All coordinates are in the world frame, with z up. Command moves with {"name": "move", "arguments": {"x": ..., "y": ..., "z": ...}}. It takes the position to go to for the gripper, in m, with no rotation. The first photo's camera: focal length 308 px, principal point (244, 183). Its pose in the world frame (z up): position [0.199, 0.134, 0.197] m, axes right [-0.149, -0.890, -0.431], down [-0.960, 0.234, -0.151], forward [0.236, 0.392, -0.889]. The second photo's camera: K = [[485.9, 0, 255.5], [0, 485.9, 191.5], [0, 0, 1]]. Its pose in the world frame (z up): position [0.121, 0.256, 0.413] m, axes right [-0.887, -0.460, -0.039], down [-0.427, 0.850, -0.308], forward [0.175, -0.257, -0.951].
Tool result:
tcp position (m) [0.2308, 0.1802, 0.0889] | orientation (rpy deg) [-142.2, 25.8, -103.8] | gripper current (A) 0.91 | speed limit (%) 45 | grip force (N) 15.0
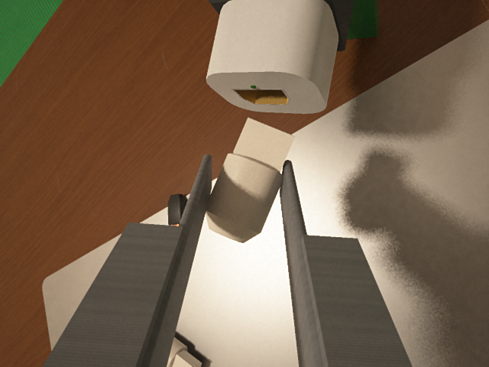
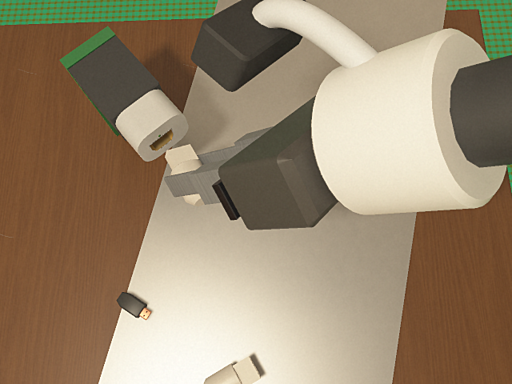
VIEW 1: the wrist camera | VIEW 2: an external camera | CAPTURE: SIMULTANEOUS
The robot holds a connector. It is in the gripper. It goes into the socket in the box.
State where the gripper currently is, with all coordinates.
[0.2308, 0.1802, 0.0889]
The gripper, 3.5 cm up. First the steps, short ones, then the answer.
Now at [0.2308, 0.1802, 0.0889]
Move by [0.0000, 0.0000, 0.0350]
x: 0.2308 + 0.0000 = 0.2308
y: 0.1802 + 0.0000 = 0.1802
z: 0.0889 + 0.0350 = 0.1239
So: {"name": "move", "arguments": {"x": 0.2308, "y": 0.1802, "z": 0.1239}}
